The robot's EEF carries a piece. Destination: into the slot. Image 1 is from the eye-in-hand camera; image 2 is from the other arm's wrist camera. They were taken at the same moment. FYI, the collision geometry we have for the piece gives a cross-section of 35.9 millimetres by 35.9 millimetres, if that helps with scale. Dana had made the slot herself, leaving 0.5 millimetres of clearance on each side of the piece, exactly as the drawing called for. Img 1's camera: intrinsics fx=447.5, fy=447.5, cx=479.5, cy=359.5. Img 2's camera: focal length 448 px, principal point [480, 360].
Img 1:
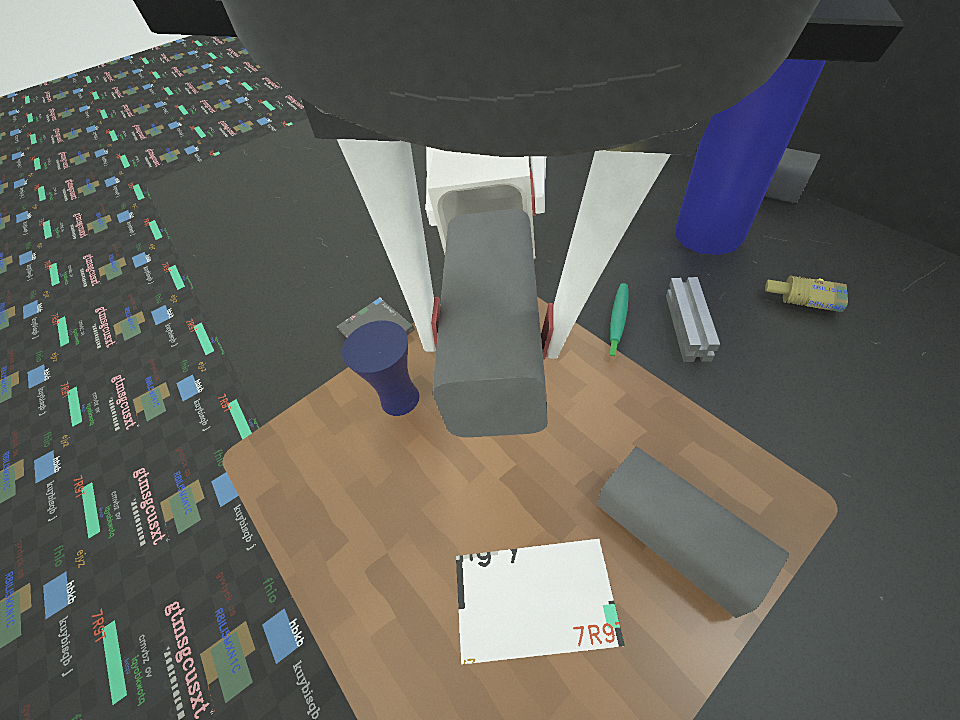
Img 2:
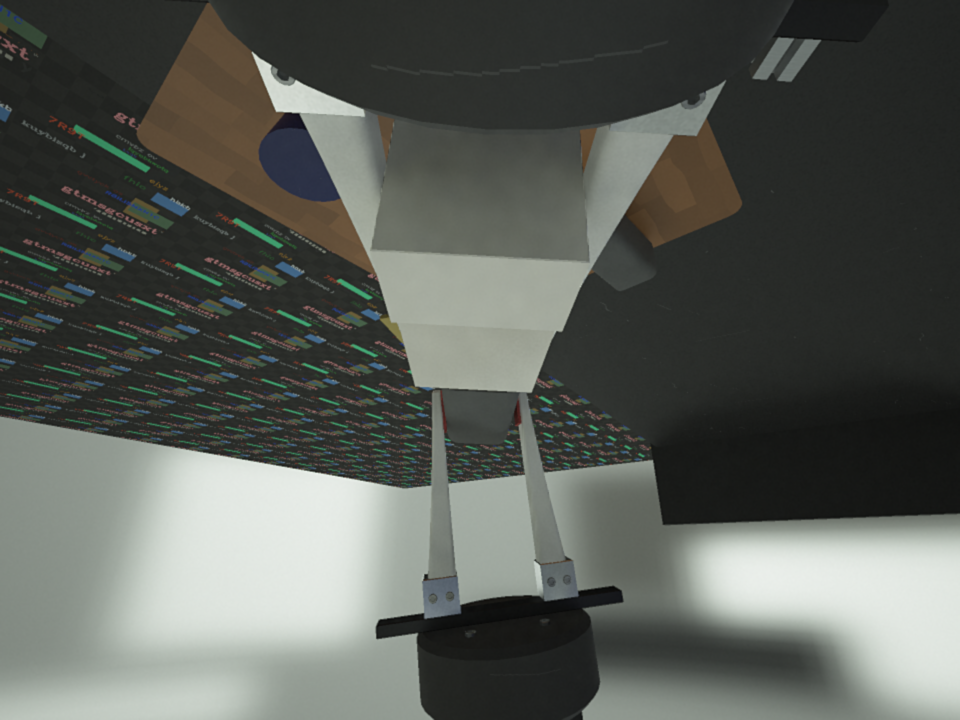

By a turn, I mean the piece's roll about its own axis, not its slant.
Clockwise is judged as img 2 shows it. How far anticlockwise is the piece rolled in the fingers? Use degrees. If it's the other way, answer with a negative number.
-9
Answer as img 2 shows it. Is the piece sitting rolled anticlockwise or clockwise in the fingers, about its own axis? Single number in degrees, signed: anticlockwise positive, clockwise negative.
-9
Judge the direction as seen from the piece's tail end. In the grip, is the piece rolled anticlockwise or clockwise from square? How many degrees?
9° anticlockwise
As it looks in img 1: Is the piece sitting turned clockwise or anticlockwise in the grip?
Anticlockwise
